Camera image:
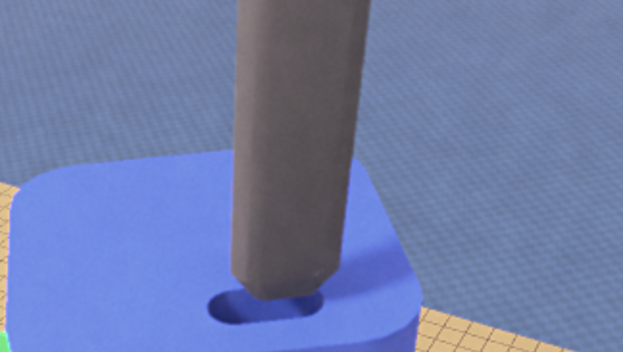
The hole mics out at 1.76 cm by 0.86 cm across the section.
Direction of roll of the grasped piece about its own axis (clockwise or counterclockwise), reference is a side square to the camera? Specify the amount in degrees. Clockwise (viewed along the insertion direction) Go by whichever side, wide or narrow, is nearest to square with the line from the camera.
counterclockwise, 19.3°
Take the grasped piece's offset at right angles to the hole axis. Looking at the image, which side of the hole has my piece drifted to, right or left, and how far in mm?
Right, 2.6 mm
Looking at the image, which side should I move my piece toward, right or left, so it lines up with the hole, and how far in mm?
Left, 2.6 mm
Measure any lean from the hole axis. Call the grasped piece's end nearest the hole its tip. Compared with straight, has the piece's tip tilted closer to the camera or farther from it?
Closer to the camera.
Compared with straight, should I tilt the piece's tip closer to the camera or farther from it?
Farther from the camera.
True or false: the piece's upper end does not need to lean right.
true
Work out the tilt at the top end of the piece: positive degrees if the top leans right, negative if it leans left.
+2.6°
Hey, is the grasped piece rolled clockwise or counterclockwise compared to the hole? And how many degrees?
counterclockwise, 6.6°
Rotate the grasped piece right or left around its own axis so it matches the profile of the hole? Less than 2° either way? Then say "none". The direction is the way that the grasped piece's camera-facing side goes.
left
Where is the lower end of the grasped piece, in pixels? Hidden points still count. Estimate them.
(283, 290)
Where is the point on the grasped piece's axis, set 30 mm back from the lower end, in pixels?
(298, 89)
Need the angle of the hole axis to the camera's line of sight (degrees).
52.8°
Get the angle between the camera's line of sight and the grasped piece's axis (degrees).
57.4°
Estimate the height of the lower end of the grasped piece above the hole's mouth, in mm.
2.0 mm
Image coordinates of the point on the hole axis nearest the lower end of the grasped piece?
(265, 292)
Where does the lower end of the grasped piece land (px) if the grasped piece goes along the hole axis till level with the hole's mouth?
(283, 301)
